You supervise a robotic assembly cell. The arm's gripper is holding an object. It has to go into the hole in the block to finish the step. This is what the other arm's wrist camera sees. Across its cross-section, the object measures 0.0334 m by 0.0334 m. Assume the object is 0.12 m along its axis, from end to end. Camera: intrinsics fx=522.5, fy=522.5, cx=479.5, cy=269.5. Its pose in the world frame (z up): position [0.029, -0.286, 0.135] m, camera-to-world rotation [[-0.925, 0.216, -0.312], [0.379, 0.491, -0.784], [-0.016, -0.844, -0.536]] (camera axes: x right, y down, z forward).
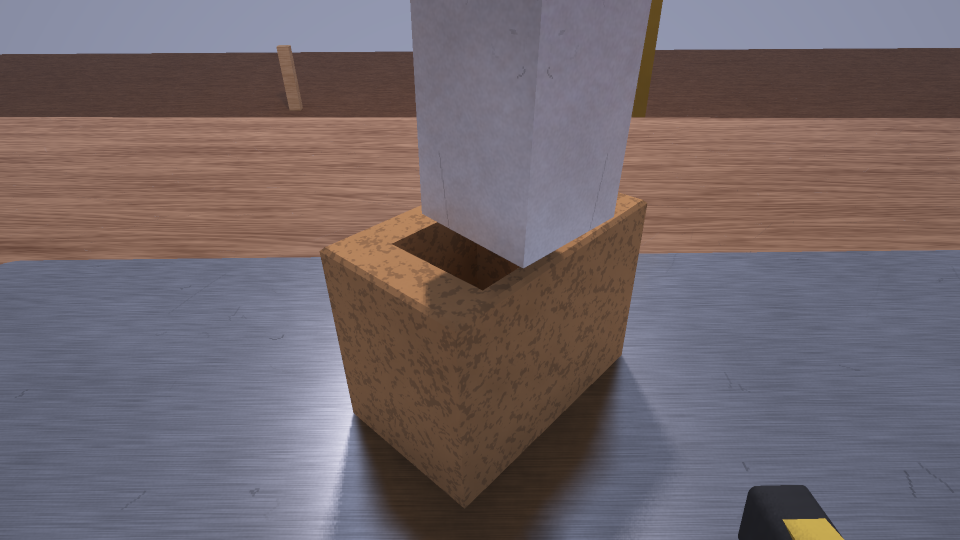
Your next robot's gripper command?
Twist the object 3° counterclockwise, as seen from its upper end. Shift the object 10.1 mm left and 9.6 mm farther from the camera. Then push it straight in.
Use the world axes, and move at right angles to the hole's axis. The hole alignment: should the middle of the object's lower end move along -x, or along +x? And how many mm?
5.3 mm +x
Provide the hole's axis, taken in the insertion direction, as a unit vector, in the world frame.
[0.00, 0.00, -1.00]
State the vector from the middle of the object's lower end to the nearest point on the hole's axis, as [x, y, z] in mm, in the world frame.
[5.3, -12.9, 0.0]
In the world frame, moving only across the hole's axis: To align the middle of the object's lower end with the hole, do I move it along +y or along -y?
-y
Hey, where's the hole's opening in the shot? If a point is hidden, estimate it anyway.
(478, 240)
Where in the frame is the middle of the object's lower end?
(517, 215)
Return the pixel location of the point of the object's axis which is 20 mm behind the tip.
(522, 136)
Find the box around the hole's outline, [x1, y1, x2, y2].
[391, 203, 565, 290]
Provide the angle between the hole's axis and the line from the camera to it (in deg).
61
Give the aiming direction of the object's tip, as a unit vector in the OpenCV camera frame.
[-0.01, 0.83, 0.56]
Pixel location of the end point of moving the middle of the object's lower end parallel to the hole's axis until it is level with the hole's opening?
(516, 259)
